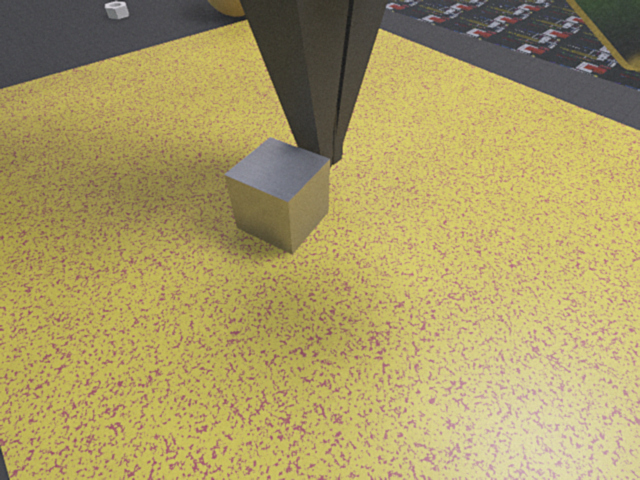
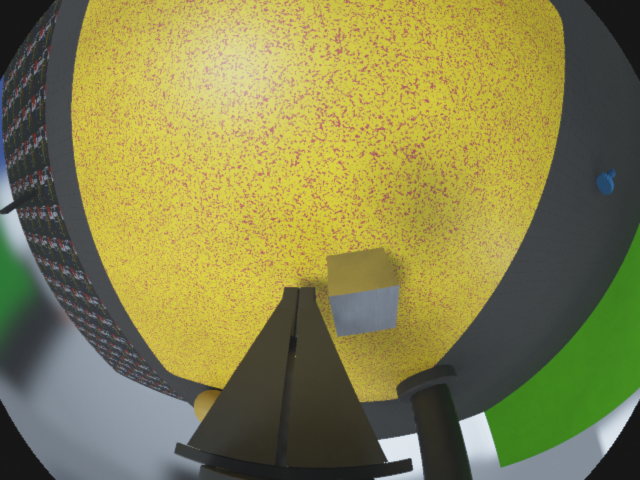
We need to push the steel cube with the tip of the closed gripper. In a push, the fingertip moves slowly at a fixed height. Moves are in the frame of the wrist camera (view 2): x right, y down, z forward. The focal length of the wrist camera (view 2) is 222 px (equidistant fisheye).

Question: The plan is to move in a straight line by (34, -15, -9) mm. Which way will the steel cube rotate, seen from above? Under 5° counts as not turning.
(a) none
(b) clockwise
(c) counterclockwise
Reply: b

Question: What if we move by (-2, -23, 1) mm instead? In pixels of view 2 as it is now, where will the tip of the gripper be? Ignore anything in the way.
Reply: (297, 260)

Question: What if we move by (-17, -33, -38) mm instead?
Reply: (253, 244)

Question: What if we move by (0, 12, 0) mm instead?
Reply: (300, 315)

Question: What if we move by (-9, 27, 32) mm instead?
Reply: (293, 319)

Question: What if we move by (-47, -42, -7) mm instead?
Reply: (223, 228)
